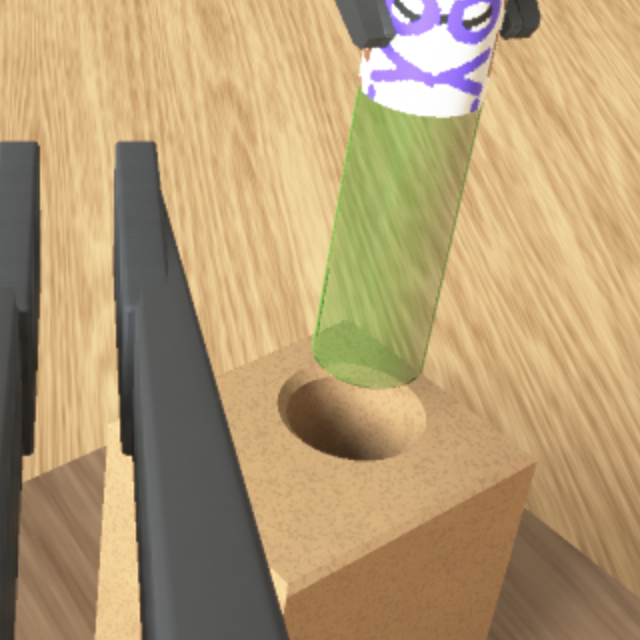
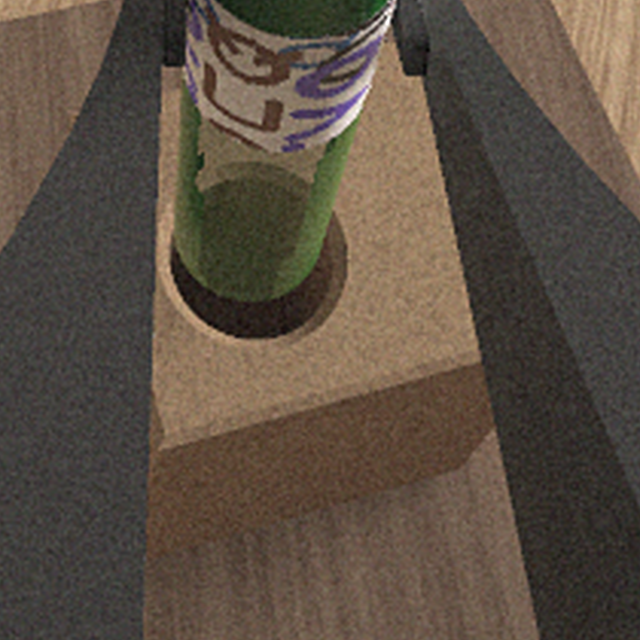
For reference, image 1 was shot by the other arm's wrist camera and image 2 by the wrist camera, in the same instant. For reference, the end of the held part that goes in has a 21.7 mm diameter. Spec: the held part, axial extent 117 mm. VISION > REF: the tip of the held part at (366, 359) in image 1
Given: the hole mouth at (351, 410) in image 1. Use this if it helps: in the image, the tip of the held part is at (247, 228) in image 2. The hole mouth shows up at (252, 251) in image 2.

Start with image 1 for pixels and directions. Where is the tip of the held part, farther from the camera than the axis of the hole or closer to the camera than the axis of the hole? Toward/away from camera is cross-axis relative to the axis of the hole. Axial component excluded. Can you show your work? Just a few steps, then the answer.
Image 1: tip at (366, 359), hole at (351, 410)
Image 2: tip at (247, 228), hole at (252, 251)
Let g be the gap along the axis, d the offset away from image 1's camera, and s the offset to the right in image 1
s ≈ 1.1 mm
In image 1 it looks 10.3 mm out along the axis: 0.77 g + 0.64 d = 10.3
In image 2 it looks 2.8 mm out along the axis: 0.37 g - 0.89 d + 0.26 s = 2.8
Solving: g = 11.7 mm, d = 2.0 mm
Answer: Farther
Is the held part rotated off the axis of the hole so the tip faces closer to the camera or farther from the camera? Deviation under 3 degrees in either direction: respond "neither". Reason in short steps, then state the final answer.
Tip at (366, 359)
50 mm back along its center line: (413, 128)
If it were straight, that would be at (408, 137)
The difference has a component of 10.1 px farther from the camera
At about 2.79 px/mm, that's 10.1 / 2.79 = 3.6 mm
Its back end leans asin(3.6 / 50) = 4° that way, so its tip points closer to the camera
Answer: Closer
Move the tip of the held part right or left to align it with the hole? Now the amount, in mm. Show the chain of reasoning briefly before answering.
Tip at (366, 359), hole at (351, 410)
Gap along the axis ≈ 11.6 mm
Pushed straight in, it lands at (358, 404)
Its miss has a component of 5.7 px right
Scale that way ≈ 5.15 px/mm
Offset = 5.7 / 5.15 = 1.1 mm
Answer: 1.1 mm left
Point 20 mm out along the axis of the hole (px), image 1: (366, 330)
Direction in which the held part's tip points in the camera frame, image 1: [-0.06, 0.86, 0.51]
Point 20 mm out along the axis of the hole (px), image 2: (267, 198)
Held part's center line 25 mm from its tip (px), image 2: (258, 165)
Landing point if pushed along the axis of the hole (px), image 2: (239, 258)
